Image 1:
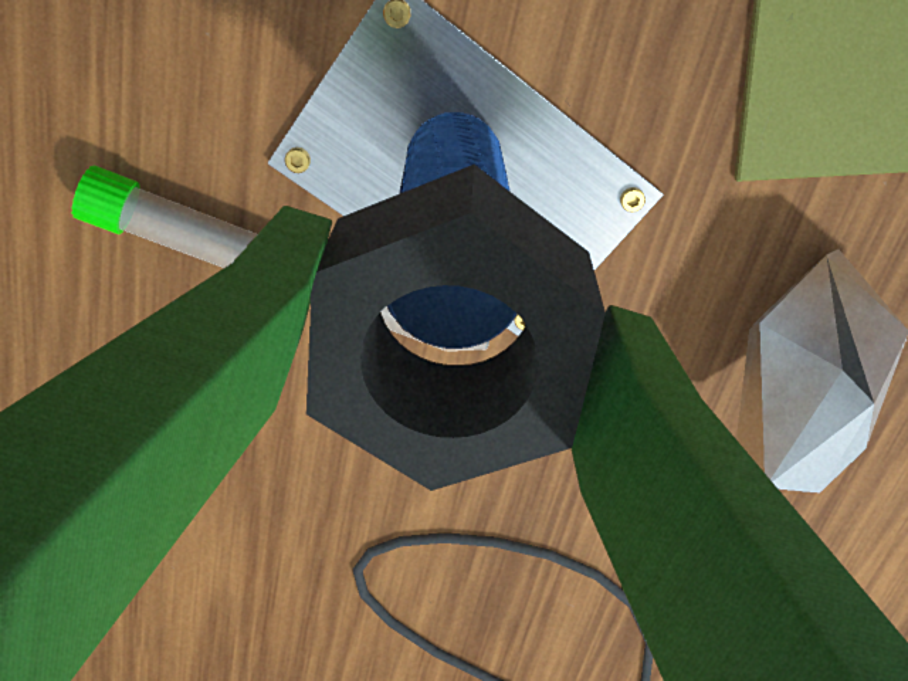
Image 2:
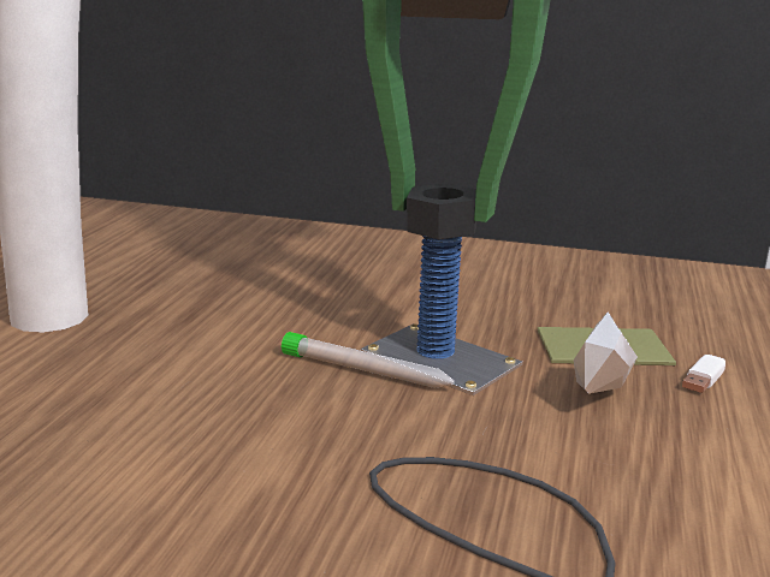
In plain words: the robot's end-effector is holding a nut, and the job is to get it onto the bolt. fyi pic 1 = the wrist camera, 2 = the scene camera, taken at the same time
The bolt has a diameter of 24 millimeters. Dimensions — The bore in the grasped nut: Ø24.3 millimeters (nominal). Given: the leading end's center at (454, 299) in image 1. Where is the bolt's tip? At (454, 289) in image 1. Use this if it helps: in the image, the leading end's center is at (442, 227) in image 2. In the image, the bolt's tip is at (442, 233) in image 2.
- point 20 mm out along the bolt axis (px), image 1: (454, 349)
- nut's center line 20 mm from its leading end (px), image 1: (449, 364)
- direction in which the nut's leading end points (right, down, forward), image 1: [0.04, -0.49, 0.87]
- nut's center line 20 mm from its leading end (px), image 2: (443, 194)
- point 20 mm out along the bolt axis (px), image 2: (444, 200)
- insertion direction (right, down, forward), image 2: [-0.03, 0.93, 0.36]
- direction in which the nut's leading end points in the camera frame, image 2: [0.01, 0.93, 0.37]
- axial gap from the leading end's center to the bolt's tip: 3.7 mm
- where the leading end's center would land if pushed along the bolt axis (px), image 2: (442, 233)
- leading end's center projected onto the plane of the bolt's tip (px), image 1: (454, 289)
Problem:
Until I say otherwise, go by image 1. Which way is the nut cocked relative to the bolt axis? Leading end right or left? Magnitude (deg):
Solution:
right, 2°
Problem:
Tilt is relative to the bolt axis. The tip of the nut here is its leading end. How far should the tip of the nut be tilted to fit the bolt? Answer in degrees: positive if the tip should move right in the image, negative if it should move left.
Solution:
-2°
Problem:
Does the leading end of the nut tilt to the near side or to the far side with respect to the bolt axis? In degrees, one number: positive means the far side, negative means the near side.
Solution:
-1
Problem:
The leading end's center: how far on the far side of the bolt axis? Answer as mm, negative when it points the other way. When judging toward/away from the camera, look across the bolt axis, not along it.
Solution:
0.0
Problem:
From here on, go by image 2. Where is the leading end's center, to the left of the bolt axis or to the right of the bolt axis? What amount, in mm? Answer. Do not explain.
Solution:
0.0 mm
